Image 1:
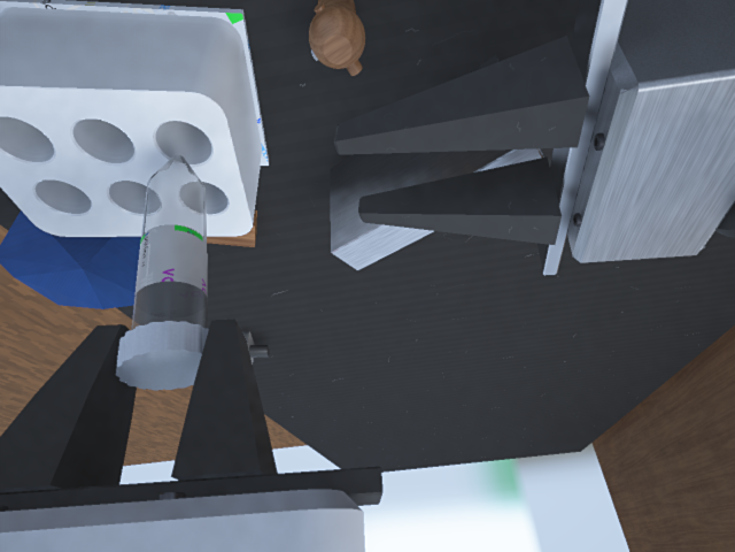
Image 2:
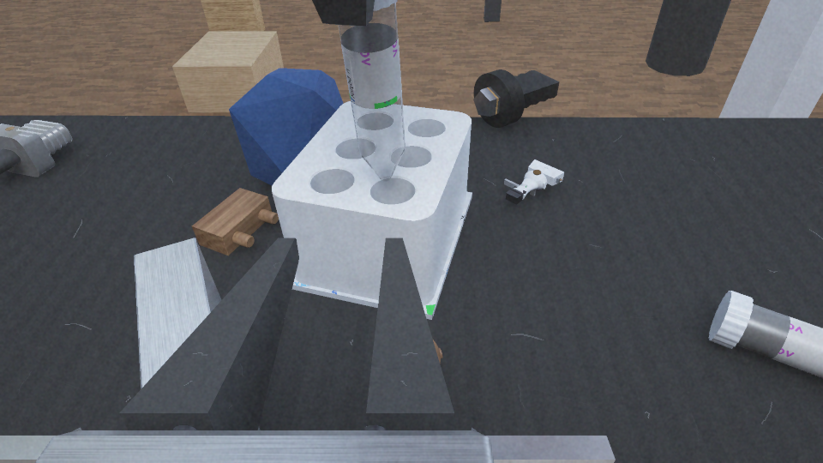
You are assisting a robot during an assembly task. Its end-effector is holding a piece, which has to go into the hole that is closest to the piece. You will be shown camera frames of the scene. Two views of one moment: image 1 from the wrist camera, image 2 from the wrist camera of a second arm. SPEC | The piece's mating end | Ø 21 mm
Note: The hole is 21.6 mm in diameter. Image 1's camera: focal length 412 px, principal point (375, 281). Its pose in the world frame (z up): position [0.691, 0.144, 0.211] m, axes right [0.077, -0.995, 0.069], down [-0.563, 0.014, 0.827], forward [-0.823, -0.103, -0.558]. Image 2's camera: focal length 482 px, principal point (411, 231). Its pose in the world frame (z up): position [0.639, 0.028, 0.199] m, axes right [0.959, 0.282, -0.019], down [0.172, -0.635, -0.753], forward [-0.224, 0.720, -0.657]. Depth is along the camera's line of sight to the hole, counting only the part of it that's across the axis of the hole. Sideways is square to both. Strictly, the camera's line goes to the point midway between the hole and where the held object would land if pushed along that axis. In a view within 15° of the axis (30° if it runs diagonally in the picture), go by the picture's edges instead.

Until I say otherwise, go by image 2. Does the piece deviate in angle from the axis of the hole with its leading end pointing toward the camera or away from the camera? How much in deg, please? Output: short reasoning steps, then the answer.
Leading end at (385, 177)
50 mm back along its center line: (375, 86)
If it were straight, that would be at (379, 76)
The difference has a component of 8.5 px toward the camera
At about 1.05 px/mm, that's 8.5 / 1.05 = 8.1 mm
Its rear end leans asin(8.1 / 50) = 9° that way, so its leading end points away from the camera
=> 9° away

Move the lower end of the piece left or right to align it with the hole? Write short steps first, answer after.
Leading end at (385, 177), hole at (392, 189)
Gap along the axis ≈ 4.5 mm
Pushed straight in, it lands at (386, 185)
Its miss has a component of 6.3 px left
Scale that way ≈ 2.08 px/mm
Offset = 6.3 / 2.08 = 3.0 mm
=> Right

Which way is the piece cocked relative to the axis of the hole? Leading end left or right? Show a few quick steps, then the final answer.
Leading end at (385, 177)
50 mm back along its center line: (375, 86)
If it were straight, that would be at (379, 76)
The difference has a component of 4.4 px left
At about 2.49 px/mm, that's 4.4 / 2.49 = 1.8 mm
Its rear end leans asin(1.8 / 50) = 2° that way, so its leading end points right
=> Right

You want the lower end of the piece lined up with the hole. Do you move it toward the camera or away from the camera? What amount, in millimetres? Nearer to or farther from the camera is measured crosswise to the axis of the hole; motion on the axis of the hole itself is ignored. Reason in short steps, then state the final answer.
Image 2: leading end at (385, 177), hole at (392, 189)
Image 1: leading end at (178, 160), hole at (183, 145)
Let g be the gap along the axis, d the offset away from image 2's camera, and s the offset to the right in image 2
s ≈ -3.0 mm
In image 2 it looks 5.9 mm out along the axis: 0.81 g + 0.59 d = 5.9
In image 1 it looks -0.3 mm across the axis (right is positive): -0.67 d - 0.75 s = -0.3
Solving: g = 4.5 mm, d = 3.8 mm
=> 3.8 mm toward
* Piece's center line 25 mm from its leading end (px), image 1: (176, 201)
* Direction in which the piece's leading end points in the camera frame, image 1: [-0.23, -0.80, 0.55]
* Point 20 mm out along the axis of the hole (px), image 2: (390, 153)
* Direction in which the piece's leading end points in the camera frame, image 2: [0.04, 0.63, 0.77]
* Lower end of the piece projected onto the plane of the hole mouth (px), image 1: (180, 153)

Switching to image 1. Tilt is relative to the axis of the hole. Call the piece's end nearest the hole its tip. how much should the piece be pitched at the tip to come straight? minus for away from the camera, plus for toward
+6°

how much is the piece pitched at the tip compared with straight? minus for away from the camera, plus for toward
-6°
